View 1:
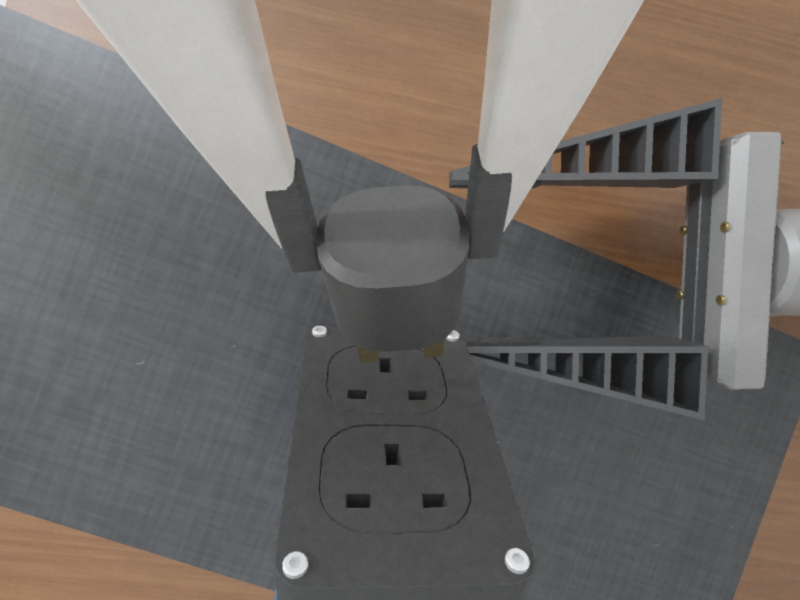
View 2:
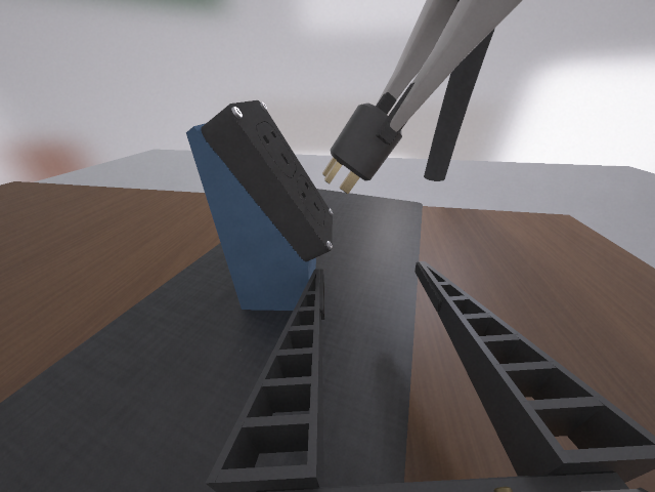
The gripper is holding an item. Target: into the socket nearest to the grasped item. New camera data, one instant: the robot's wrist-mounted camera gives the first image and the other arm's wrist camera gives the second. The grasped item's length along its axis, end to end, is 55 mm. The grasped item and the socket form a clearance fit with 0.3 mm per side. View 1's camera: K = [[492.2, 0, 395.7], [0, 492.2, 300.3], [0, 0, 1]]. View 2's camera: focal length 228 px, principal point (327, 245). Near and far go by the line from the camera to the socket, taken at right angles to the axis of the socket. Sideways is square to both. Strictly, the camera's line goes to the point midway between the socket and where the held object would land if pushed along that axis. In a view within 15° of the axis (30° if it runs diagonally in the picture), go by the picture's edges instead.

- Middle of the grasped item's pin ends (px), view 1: (399, 331)
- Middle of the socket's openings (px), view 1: (386, 377)
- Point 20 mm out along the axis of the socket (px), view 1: (391, 334)
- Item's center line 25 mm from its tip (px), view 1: (396, 290)
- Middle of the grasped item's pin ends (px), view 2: (335, 185)
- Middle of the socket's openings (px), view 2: (312, 200)
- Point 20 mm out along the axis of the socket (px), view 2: (333, 188)
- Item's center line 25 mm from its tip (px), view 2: (355, 156)
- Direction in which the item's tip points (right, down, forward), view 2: [-0.57, 0.75, 0.34]
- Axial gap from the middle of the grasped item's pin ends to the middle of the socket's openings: 22.8 mm
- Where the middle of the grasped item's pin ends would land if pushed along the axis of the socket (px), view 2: (310, 199)
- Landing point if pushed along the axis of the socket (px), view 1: (393, 380)
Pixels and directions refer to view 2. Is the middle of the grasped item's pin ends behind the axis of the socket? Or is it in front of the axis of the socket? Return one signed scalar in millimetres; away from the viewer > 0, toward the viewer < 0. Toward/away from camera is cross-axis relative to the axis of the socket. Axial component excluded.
-3.1
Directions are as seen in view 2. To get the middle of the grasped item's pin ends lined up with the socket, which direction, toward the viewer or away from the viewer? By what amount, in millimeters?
3.1 mm away
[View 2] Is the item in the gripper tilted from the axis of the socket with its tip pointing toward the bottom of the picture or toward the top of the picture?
Down
